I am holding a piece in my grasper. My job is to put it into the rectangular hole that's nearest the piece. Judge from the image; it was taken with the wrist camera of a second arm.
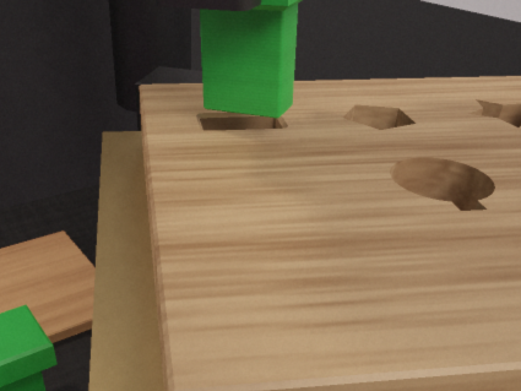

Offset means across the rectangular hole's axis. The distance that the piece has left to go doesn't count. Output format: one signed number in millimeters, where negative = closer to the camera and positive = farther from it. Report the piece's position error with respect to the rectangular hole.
-4.5
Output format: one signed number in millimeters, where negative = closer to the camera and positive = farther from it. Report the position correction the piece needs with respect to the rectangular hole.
4.5
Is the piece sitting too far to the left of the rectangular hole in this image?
No
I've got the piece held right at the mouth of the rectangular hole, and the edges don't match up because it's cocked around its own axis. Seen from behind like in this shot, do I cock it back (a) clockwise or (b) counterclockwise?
b
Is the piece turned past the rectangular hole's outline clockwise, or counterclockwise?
clockwise
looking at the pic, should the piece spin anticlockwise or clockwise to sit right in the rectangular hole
anticlockwise
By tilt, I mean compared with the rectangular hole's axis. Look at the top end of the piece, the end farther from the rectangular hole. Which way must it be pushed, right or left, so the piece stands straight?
Right
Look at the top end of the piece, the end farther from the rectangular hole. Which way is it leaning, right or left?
Left
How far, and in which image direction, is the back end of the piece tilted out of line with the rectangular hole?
3° to the left
